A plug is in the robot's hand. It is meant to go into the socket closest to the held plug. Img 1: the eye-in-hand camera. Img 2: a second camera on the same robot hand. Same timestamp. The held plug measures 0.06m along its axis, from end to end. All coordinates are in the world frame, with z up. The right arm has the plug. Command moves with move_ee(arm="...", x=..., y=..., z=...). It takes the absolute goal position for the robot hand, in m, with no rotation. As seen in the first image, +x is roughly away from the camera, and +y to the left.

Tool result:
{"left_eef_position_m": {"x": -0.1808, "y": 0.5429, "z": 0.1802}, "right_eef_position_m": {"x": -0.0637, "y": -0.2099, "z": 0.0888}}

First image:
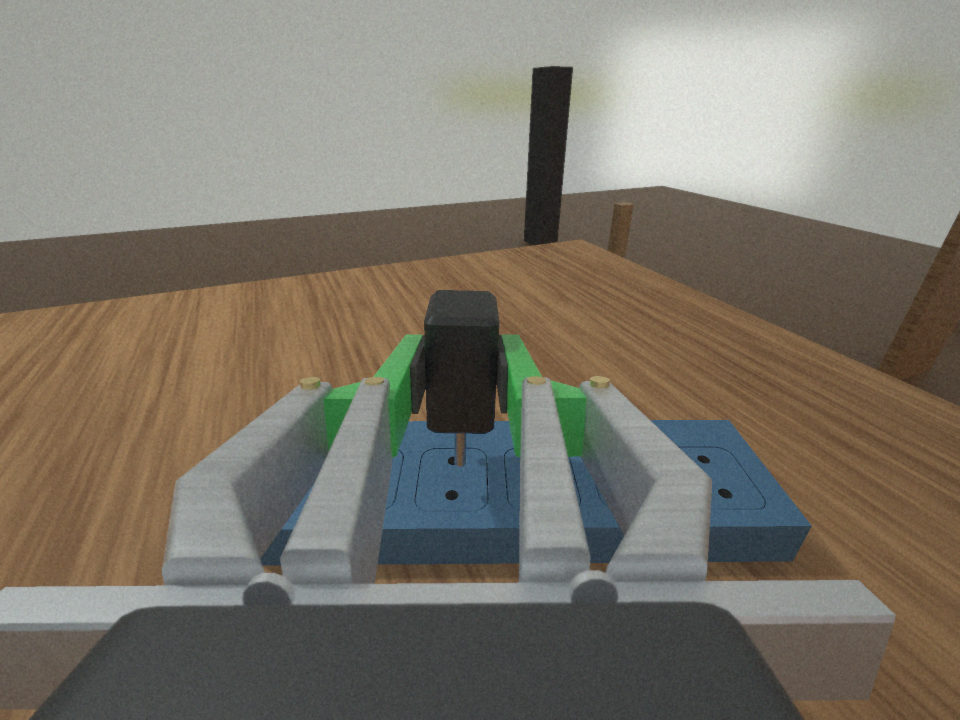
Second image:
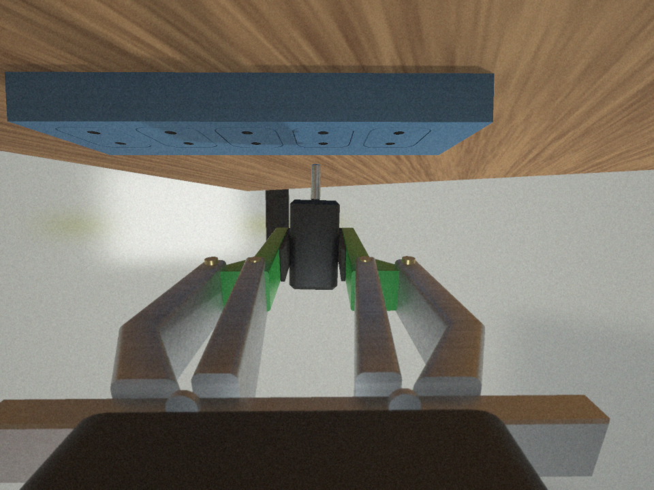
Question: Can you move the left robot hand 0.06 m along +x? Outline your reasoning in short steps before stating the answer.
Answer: Now at {"x": -0.1808, "y": 0.5429, "z": 0.1802}
Move by {"x": 0.0600, "y": 0.0000, "z": 0.0000}
x: -0.1808 + 0.0600 = -0.1208
y: 0.5429 + 0.0000 = 0.5429
z: 0.1802 + 0.0000 = 0.1802
So: move_ee(arm="left", x=-0.1208, y=0.5429, z=0.1802)
